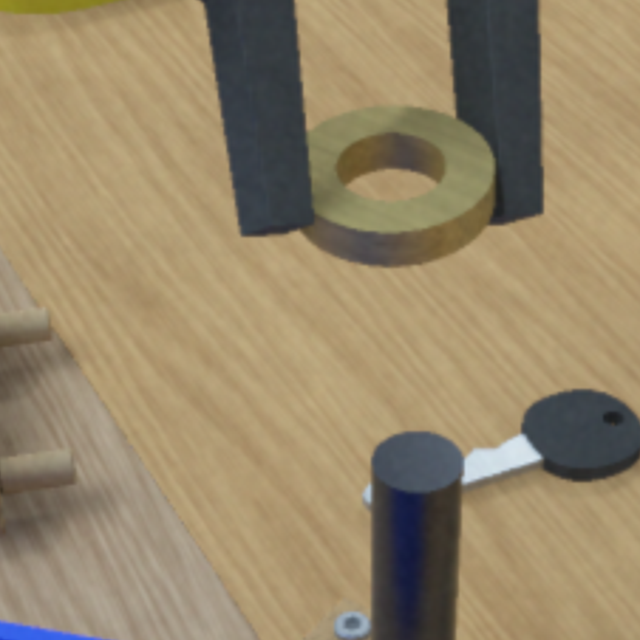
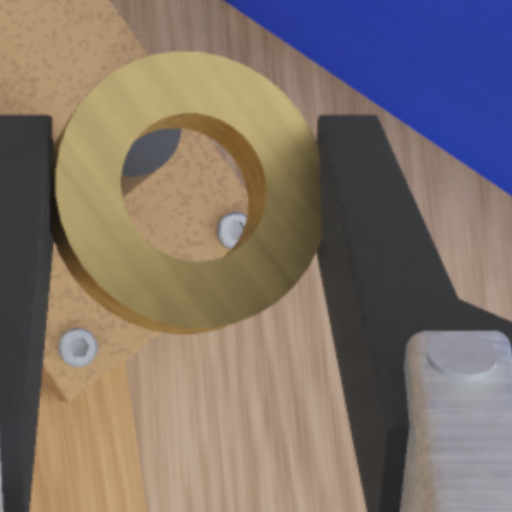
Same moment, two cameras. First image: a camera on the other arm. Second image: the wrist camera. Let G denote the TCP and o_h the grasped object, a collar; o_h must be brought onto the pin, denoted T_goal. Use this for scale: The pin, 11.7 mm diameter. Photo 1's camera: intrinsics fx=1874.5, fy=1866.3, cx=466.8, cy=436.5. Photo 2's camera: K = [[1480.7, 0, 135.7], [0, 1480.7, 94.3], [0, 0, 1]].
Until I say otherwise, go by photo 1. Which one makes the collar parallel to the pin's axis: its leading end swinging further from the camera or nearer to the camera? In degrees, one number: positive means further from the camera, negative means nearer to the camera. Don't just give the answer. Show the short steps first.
If it were straight, the collar would be seen about 56° from end-on
It's seen about 51° from end-on
Its back end leans 56 - 51 = 5° nearer to the camera, so its leading end points further from the camera
Final answer: -5
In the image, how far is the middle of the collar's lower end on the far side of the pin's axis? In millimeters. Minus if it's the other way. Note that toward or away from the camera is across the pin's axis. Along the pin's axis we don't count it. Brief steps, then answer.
Photo 1: leading end at (392, 202), pin at (417, 460)
Photo 2: leading end at (178, 198), pin at (130, 124)
Let g be the gap along the axis, d the offset away from photo 1's camera, and s the offset to the right in photo 1
s ≈ -3.7 mm
In photo 1 it looks 30.9 mm out along the axis: 0.75 g + 0.67 d + 0.01 s = 30.9
In photo 2 it looks -2.0 mm out along the axis: 0.24 g - 0.91 d - 0.35 s = -2.0
Solving: g = 30.8 mm, d = 11.7 mm
Final answer: 11.7
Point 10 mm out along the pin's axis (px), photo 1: (419, 400)
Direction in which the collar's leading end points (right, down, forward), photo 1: [0.00, 0.70, 0.72]
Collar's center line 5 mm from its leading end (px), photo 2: (193, 187)
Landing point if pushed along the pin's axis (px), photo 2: (124, 234)
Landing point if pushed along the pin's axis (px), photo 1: (390, 400)
